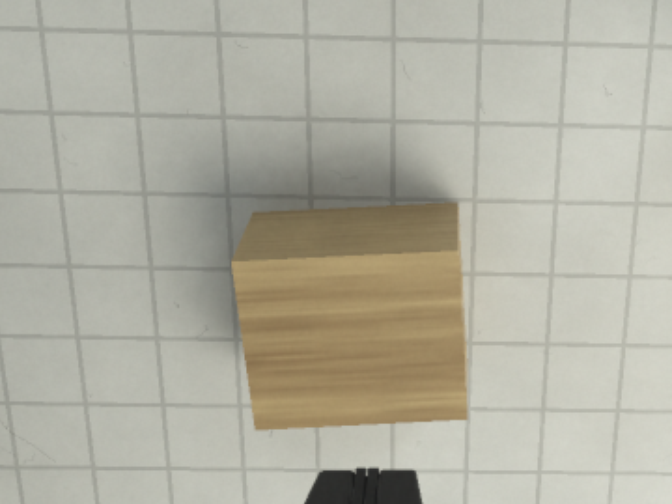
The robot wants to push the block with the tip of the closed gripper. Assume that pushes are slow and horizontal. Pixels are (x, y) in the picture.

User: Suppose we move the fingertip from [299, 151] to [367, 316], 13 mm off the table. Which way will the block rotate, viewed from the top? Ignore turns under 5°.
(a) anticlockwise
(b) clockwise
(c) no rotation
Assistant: c

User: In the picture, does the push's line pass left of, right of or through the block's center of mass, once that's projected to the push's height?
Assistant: Through it

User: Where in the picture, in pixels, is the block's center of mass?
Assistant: [358, 314]

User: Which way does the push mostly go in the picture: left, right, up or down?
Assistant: down
